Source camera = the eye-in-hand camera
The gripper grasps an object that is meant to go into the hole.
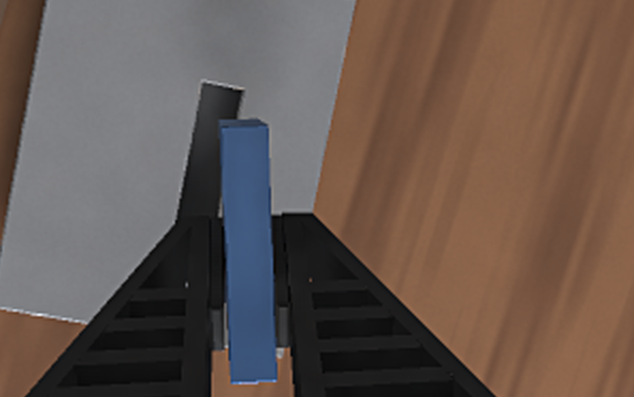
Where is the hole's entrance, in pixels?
(203, 183)
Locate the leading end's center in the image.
(242, 224)
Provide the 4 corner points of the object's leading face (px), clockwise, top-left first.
(218, 119), (257, 118), (265, 327), (226, 329)
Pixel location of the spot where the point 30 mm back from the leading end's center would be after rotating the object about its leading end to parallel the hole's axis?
(243, 263)
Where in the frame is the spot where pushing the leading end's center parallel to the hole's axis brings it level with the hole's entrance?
(241, 207)
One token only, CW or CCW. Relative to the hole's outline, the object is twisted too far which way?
CCW
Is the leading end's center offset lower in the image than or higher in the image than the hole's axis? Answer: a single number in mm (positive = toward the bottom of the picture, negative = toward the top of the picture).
4
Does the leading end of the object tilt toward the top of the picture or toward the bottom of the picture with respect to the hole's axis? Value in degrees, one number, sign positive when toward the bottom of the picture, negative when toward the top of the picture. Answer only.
3
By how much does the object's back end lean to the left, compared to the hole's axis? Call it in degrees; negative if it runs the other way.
-1
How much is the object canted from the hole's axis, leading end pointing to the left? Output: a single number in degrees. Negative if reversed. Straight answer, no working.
1
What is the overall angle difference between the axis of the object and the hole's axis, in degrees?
4°
